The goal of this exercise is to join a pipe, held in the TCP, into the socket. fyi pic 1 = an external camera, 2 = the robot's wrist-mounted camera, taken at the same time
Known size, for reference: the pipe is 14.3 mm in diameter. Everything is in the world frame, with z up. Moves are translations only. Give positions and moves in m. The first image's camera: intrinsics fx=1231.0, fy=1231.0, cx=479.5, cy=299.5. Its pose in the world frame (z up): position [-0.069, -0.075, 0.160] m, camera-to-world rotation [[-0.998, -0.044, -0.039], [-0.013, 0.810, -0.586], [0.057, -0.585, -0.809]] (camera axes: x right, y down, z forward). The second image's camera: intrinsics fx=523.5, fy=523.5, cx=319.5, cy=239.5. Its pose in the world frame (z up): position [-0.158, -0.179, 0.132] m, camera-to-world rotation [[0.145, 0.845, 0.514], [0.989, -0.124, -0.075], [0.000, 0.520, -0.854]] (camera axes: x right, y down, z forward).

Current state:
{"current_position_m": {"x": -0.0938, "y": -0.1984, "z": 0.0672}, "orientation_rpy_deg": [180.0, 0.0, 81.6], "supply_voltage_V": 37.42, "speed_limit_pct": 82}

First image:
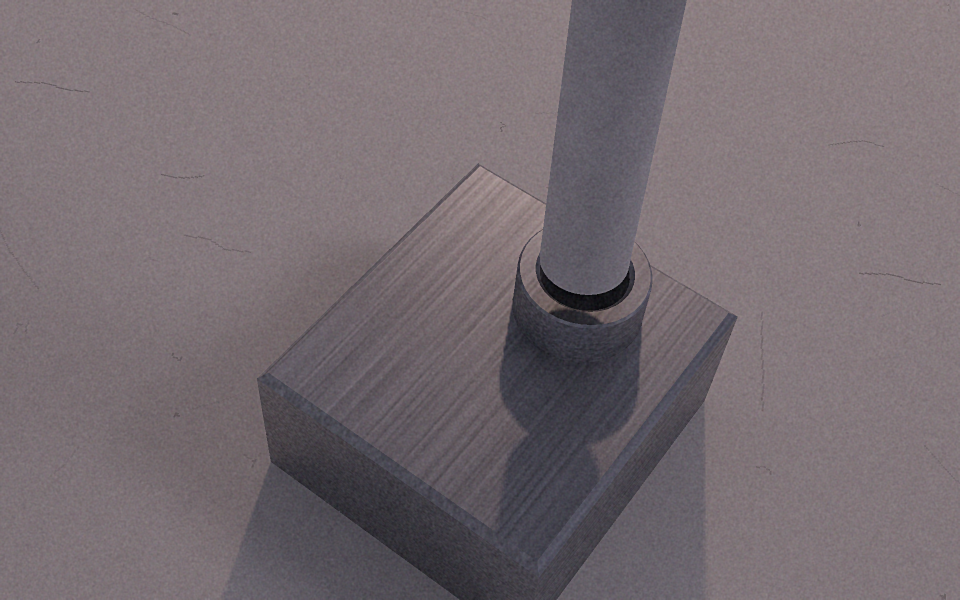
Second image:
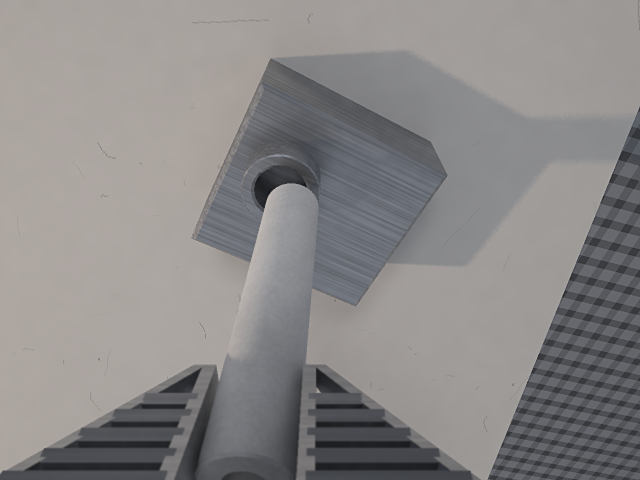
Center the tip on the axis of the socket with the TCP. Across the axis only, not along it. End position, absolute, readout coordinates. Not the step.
{"x": -0.0951, "y": -0.2019, "z": 0.0672}
